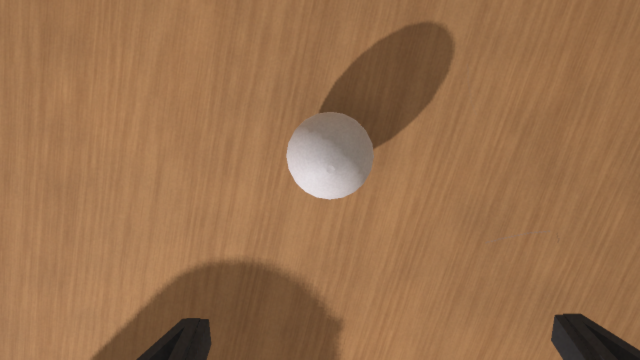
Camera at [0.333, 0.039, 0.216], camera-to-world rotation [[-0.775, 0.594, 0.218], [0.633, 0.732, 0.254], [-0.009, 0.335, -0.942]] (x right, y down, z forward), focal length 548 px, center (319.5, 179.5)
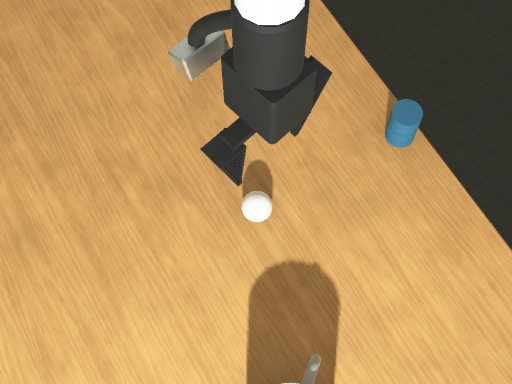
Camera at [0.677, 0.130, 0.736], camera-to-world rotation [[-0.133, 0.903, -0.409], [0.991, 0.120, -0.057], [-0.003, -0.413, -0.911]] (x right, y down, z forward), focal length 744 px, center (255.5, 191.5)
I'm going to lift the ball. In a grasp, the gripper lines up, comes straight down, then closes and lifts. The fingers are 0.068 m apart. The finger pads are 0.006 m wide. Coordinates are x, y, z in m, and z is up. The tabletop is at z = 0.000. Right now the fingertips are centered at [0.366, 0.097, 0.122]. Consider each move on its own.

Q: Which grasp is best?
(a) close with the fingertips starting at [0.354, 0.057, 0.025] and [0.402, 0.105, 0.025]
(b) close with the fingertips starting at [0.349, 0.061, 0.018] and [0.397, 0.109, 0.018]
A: (b)

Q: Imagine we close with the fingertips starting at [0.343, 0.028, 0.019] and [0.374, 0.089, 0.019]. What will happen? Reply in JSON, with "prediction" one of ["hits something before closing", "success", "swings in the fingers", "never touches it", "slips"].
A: {"prediction": "hits something before closing"}

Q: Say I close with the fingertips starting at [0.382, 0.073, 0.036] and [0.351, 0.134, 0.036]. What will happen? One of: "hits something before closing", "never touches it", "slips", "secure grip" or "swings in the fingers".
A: never touches it

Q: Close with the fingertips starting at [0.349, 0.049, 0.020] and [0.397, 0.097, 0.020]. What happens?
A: A finger catches its edge, and pushes it aside.

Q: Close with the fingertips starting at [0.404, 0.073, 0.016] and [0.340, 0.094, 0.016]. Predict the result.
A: It's held firmly, and lifts cleanly.

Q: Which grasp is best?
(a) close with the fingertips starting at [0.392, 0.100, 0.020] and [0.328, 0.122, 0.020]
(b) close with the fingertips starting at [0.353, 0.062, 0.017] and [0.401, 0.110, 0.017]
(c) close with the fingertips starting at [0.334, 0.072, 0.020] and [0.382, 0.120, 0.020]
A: (b)

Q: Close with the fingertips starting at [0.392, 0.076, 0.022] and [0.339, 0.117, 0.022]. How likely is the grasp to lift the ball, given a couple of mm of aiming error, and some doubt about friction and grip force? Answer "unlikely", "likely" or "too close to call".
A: too close to call
